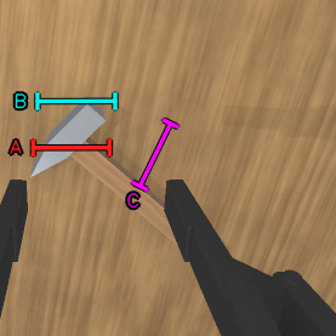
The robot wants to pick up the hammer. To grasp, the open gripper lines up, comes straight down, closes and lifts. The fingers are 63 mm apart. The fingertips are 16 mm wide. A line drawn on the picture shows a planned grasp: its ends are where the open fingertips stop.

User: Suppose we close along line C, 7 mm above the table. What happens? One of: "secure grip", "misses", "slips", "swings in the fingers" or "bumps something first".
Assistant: bumps something first
